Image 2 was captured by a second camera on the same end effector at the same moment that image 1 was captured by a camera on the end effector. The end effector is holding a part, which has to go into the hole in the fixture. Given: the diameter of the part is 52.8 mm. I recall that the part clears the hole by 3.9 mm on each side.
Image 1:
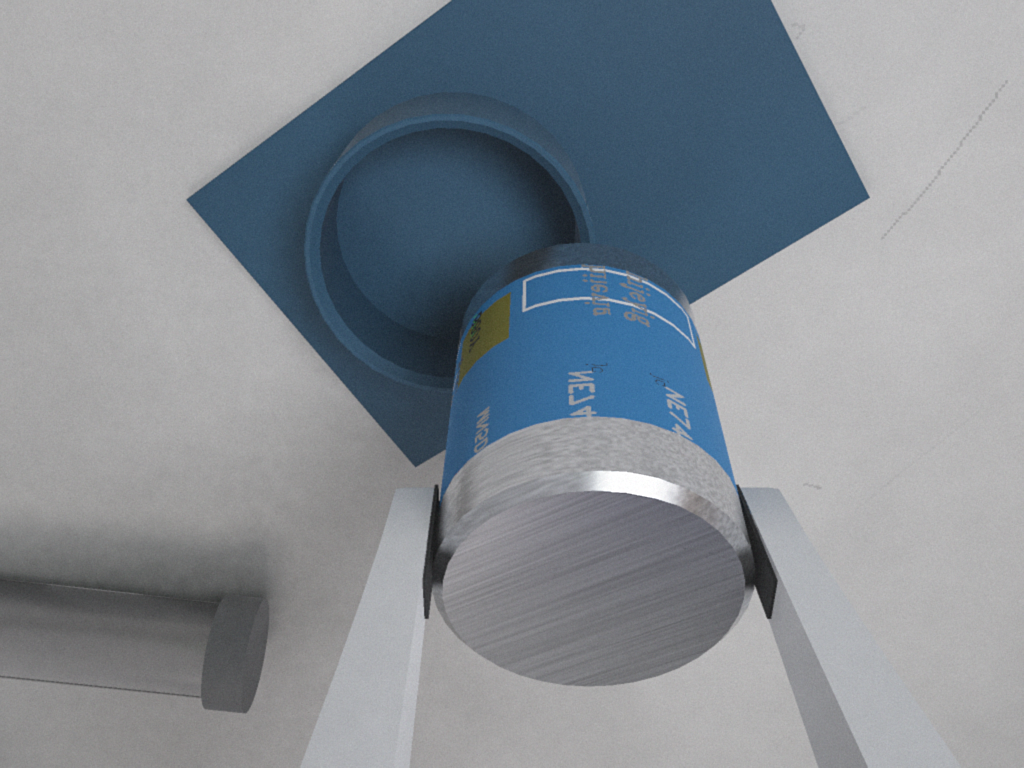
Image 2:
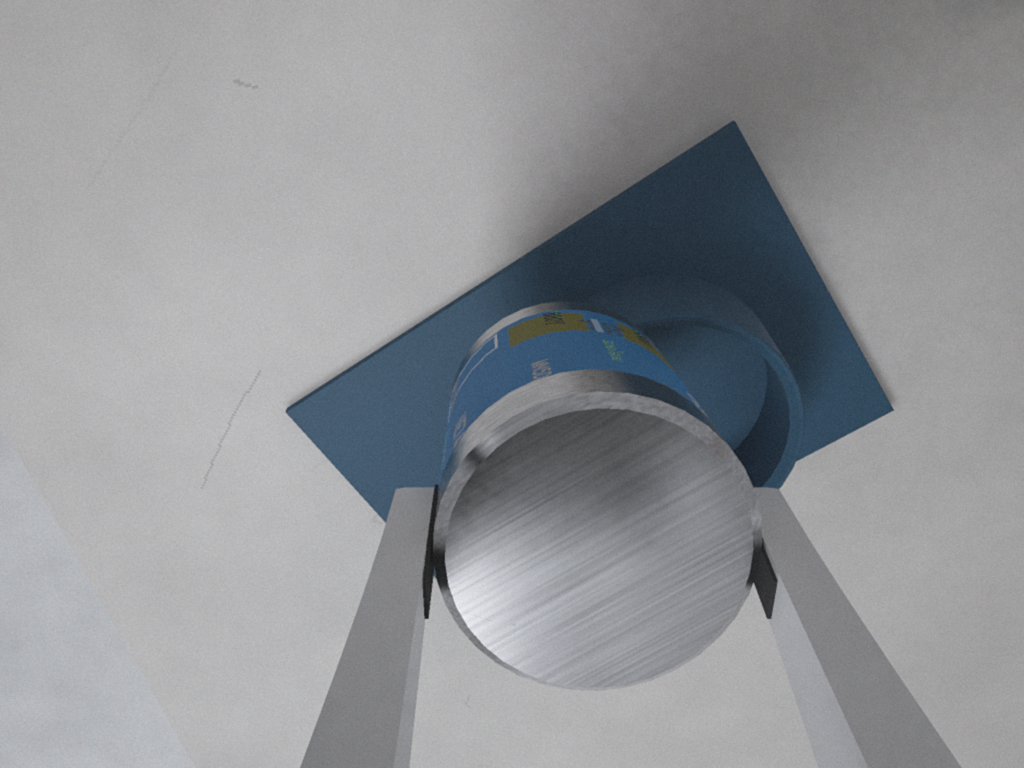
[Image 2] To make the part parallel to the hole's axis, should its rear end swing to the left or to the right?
Left
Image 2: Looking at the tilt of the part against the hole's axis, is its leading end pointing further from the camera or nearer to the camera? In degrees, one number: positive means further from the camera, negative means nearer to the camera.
10
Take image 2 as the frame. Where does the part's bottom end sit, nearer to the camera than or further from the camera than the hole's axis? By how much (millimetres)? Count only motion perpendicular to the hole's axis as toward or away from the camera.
20.8 mm nearer
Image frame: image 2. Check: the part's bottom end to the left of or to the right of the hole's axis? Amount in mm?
24.5 mm left
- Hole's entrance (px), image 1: (450, 264)
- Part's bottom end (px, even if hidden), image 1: (577, 342)
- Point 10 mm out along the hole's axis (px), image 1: (448, 279)
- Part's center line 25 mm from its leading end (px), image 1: (581, 412)
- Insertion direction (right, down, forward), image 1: [0.00, -0.46, 0.89]
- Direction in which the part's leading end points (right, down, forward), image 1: [0.03, -0.61, 0.79]
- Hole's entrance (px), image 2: (671, 437)
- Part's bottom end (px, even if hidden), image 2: (561, 410)
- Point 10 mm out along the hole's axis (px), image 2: (678, 458)
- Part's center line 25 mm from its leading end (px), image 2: (571, 448)
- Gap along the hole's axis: 11.7 mm
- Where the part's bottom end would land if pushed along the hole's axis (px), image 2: (559, 387)
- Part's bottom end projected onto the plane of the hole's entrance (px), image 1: (573, 321)
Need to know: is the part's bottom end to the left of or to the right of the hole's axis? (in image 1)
Right
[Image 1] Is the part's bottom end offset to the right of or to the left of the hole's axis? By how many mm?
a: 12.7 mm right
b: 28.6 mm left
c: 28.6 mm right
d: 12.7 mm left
c
